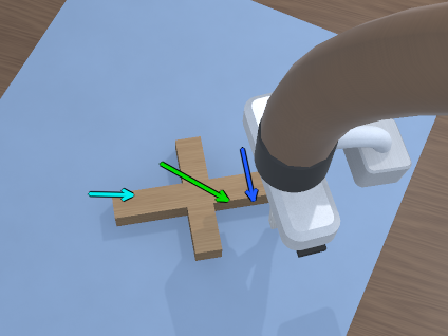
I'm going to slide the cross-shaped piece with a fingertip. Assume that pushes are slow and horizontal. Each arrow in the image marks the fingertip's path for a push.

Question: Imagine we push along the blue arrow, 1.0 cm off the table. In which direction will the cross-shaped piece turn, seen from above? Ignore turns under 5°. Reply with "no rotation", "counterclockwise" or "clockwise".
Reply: clockwise
